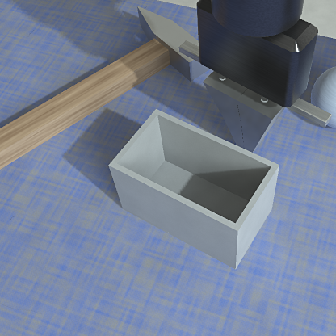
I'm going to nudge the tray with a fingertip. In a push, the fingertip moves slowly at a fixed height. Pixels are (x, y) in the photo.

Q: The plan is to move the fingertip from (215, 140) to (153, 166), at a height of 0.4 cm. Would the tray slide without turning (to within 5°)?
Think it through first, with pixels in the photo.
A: In the photo, it goes mostly left.
The center of mass is at (195, 192). Projected to the push's height, it's at (196, 206).
The push's line passes above the center of mass.
Pushing left, above the center of mass, turns it counterclockwise.
Answer: No.
